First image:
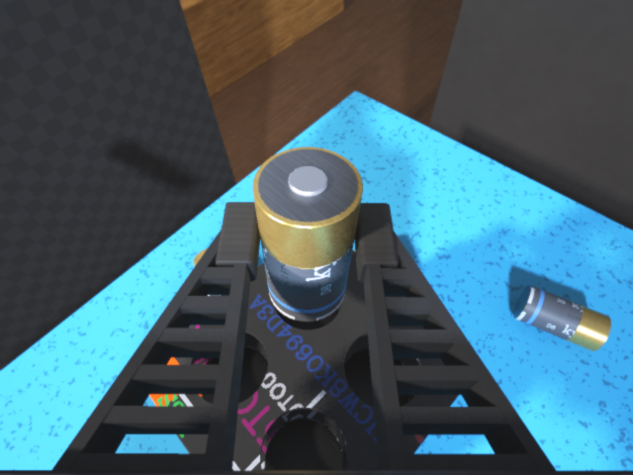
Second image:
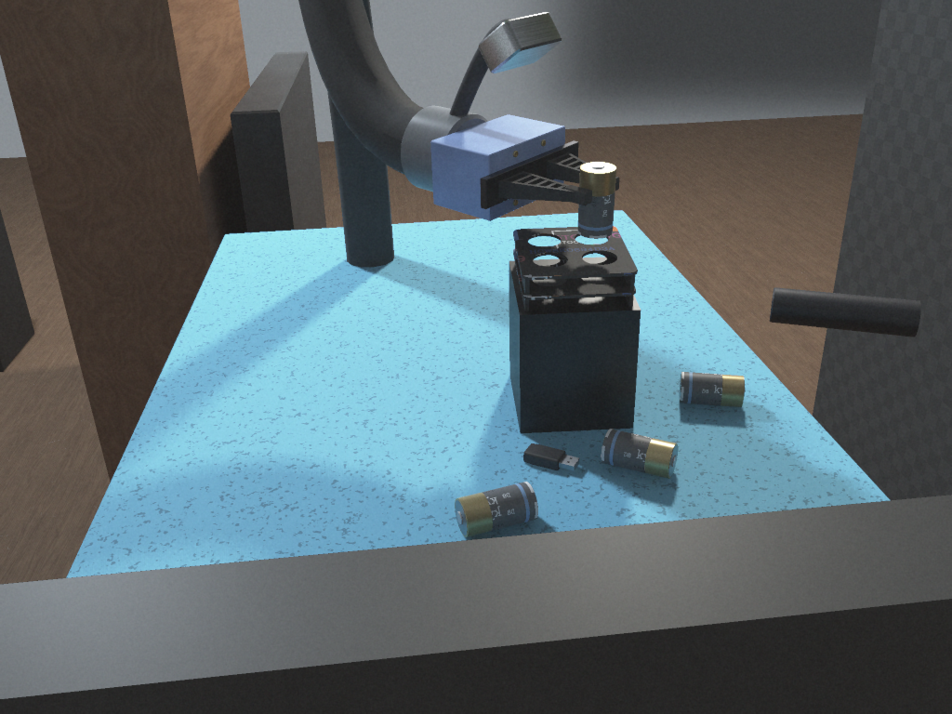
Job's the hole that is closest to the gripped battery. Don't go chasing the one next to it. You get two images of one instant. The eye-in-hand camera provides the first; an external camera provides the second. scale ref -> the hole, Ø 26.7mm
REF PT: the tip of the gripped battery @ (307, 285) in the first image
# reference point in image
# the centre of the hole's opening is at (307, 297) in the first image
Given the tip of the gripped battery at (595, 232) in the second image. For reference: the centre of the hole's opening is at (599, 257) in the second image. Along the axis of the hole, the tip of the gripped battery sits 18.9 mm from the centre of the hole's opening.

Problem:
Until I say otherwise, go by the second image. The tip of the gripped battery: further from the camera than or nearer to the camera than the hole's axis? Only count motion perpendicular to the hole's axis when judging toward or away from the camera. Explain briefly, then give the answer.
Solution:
The second image: tip at (595, 232), hole at (599, 257)
The first image: tip at (307, 285), hole at (307, 297)
Let g be the gap along the axis, d the offset away from the second image's camera, and s the offset to the right in the second image
s ≈ -4.4 mm
In the second image it looks 18.5 mm out along the axis: 0.91 g + 0.41 d = 18.5
In the first image it looks -0.3 mm across the axis (right is positive): -0.83 d - 0.55 s = -0.3
Solving: g = 18.9 mm, d = 3.3 mm
So: Further
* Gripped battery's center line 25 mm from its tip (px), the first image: (307, 243)
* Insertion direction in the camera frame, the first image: [-0.01, 0.59, 0.81]
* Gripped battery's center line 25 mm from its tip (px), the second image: (596, 200)
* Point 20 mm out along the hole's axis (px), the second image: (601, 232)
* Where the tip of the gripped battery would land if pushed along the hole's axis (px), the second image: (593, 255)
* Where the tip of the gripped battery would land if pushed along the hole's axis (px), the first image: (307, 310)
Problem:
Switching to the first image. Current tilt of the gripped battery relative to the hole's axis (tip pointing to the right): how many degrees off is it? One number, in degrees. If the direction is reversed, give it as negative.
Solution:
0
